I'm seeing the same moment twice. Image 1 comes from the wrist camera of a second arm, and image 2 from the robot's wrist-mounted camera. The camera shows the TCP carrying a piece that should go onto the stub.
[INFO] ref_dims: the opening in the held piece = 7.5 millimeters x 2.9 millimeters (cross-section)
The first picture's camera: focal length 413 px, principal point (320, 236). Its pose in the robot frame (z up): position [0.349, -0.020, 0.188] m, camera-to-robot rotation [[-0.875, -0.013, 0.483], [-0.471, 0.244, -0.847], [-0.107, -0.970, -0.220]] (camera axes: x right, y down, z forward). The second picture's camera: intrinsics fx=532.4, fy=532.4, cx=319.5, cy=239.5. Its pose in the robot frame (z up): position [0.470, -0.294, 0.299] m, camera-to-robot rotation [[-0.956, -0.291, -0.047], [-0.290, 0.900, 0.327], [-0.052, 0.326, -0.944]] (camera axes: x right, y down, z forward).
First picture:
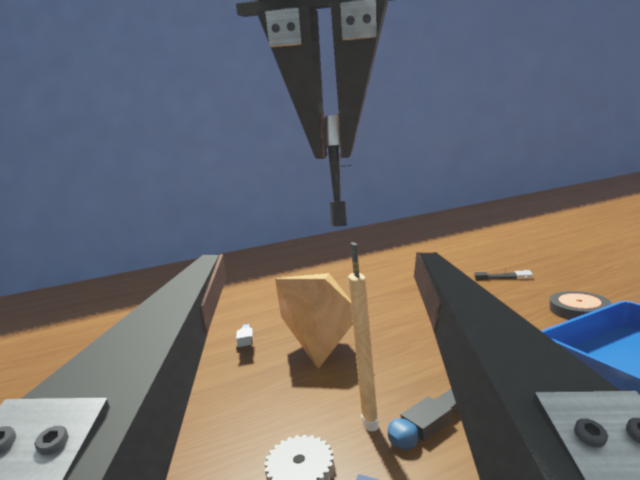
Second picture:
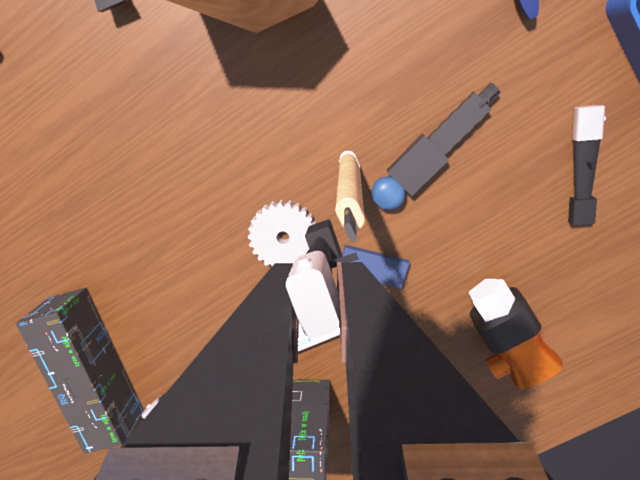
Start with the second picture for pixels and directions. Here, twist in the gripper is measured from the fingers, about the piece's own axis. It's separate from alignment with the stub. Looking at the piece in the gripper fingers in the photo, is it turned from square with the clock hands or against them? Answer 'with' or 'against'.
against
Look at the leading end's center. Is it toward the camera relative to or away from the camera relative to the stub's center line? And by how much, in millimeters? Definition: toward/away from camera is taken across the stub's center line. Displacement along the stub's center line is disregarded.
Toward, 0.7 mm
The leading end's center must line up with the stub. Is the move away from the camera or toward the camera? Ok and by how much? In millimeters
Away, 0.7 mm
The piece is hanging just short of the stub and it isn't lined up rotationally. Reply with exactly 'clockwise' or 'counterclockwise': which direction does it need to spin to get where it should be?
counterclockwise
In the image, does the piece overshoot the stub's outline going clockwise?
Yes.
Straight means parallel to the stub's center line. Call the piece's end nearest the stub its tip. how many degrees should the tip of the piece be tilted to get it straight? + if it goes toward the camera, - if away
+7.3°
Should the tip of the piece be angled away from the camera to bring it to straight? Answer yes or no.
no
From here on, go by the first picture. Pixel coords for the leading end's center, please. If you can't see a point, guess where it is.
(339, 225)
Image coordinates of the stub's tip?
(353, 243)
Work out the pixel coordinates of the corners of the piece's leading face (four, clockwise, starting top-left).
(331, 225), (343, 224), (347, 225), (334, 226)
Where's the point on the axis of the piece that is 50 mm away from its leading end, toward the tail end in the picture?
(332, 141)
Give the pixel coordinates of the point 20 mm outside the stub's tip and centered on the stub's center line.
(350, 211)
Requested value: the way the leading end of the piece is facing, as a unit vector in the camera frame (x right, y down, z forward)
[0.08, 0.99, 0.10]
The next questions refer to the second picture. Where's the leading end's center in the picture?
(325, 240)
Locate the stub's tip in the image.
(350, 232)
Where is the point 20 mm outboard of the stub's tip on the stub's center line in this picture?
(350, 253)
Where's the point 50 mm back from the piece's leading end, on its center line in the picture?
(316, 284)
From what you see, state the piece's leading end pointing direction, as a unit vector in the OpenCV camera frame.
[0.05, -0.20, 0.98]
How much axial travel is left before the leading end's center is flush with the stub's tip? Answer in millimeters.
11.5 mm
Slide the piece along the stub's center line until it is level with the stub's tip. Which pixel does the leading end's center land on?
(326, 229)
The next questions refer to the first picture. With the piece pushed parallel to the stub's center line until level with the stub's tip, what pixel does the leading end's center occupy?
(340, 243)
